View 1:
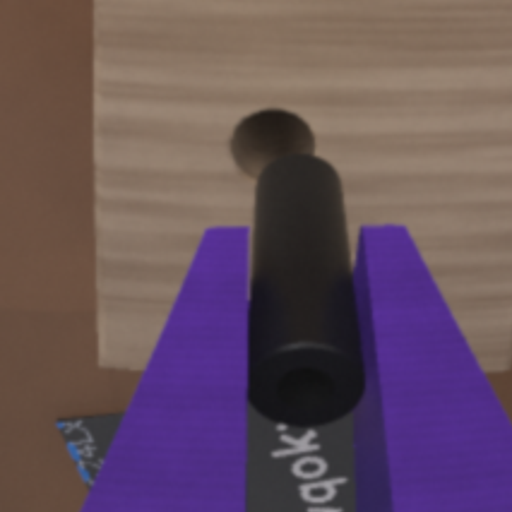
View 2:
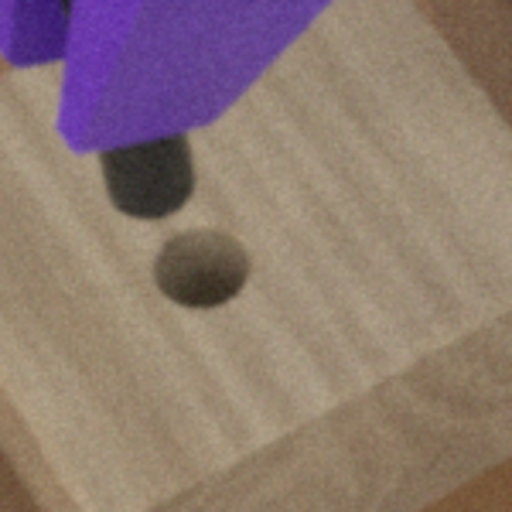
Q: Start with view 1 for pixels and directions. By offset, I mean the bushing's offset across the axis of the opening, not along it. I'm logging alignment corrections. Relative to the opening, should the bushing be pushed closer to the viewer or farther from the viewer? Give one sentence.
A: It should be pushed farther from the viewer.
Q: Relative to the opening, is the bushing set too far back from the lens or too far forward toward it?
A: Too far forward toward the lens, 2 mm.
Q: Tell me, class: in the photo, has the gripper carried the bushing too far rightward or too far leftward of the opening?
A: It has carried it too far rightward.
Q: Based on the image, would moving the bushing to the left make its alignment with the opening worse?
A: No
